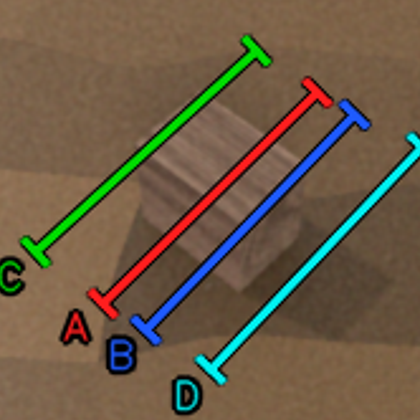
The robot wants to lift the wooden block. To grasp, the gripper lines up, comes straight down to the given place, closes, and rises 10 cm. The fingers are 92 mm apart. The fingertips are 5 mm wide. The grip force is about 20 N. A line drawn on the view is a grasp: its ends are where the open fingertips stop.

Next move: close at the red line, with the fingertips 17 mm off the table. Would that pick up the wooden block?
Yes.
